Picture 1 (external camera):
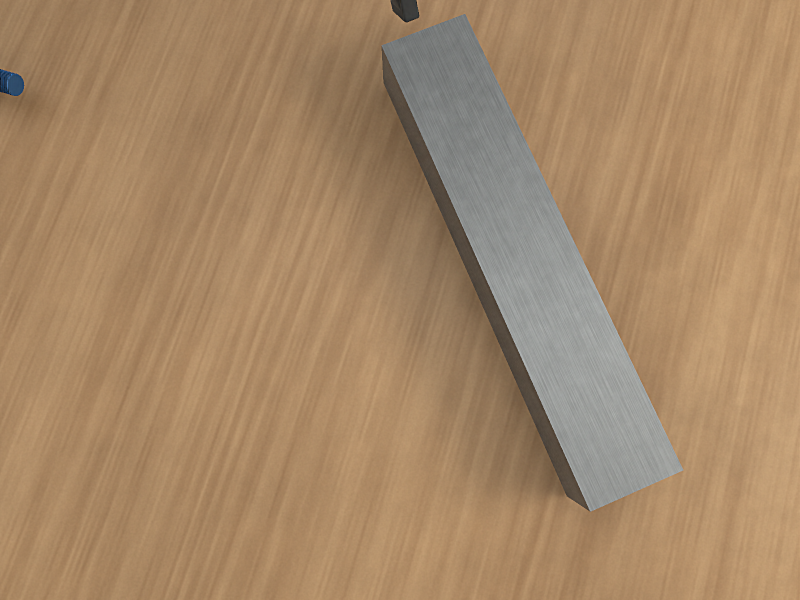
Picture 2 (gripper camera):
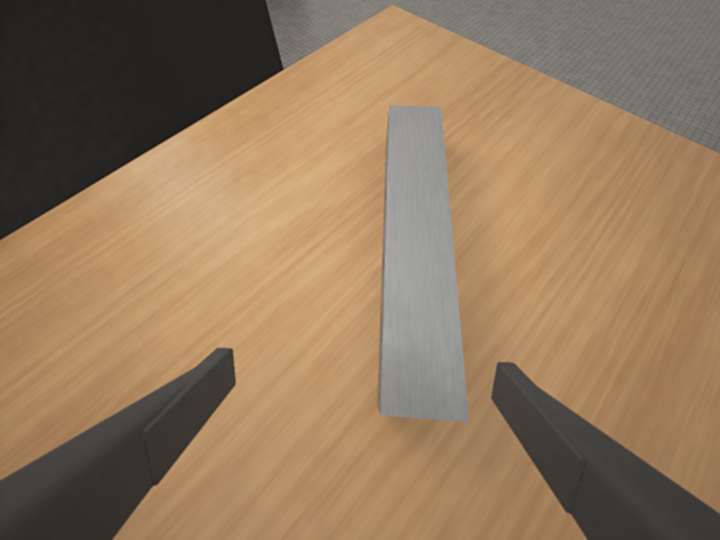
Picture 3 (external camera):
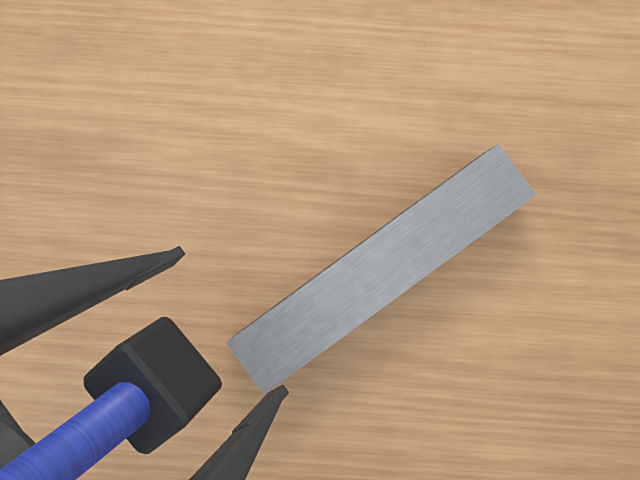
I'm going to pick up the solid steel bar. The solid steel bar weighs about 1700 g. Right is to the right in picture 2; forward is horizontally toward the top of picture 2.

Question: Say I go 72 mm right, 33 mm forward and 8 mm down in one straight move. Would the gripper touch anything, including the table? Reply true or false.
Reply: false
